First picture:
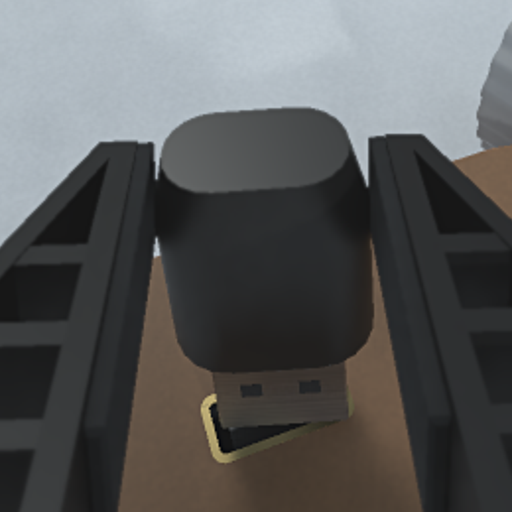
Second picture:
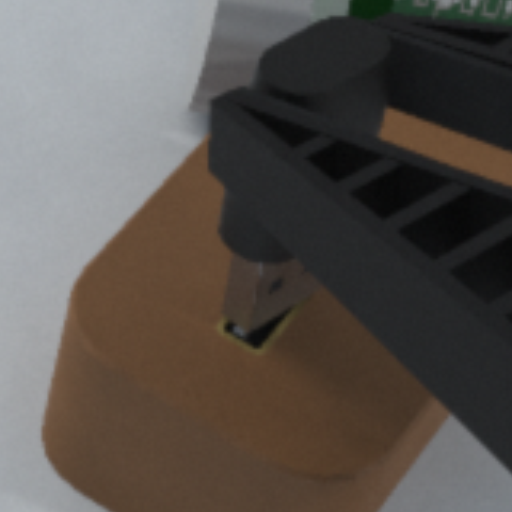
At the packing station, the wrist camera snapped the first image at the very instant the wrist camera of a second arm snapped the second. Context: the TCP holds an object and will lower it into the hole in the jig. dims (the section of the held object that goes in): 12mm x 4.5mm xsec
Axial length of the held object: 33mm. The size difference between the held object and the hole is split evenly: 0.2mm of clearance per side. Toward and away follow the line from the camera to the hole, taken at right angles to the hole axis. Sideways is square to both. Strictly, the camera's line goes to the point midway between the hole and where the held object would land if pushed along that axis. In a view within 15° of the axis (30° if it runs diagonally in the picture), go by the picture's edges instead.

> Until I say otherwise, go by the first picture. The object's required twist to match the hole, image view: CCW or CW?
CCW

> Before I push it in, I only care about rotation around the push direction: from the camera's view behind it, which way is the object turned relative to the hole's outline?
Clockwise

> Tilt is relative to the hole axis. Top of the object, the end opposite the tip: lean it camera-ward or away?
Camera-ward

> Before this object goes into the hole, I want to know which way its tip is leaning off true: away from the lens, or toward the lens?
Toward the lens

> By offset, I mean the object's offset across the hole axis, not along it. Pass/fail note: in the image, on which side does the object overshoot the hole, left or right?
Right

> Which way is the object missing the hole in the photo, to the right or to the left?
It's missing it to the right.
